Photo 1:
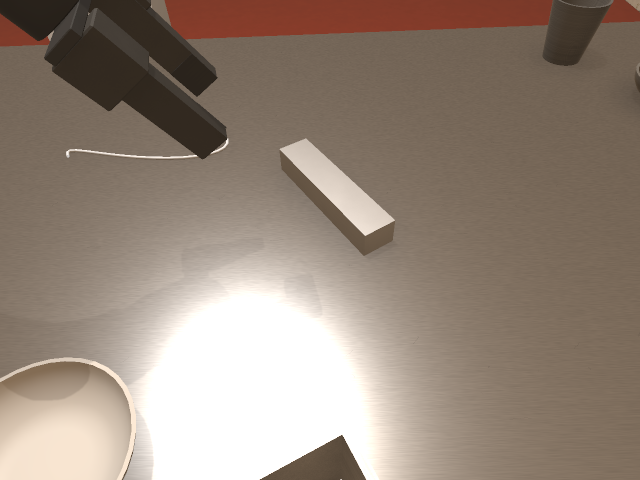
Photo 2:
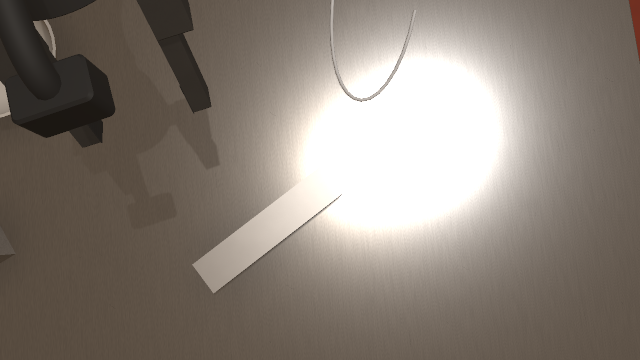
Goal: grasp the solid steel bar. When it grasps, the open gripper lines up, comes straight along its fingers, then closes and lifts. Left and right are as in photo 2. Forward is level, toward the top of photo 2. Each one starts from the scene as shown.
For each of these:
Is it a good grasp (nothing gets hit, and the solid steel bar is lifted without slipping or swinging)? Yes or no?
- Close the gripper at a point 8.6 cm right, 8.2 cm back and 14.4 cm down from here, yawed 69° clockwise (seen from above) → Yes
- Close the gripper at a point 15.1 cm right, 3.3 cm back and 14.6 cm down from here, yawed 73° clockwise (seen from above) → No
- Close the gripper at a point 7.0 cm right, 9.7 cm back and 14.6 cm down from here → No
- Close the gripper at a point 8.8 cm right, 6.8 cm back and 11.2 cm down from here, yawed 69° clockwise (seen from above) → No
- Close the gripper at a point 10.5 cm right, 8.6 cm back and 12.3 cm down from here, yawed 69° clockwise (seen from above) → No
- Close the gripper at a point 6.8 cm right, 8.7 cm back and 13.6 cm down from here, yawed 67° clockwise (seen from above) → Yes
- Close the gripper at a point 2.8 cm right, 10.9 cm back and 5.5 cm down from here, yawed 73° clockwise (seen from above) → No
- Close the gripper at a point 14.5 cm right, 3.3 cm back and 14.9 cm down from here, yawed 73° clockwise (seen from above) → No
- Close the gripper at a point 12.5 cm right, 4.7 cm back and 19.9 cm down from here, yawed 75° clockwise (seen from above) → No
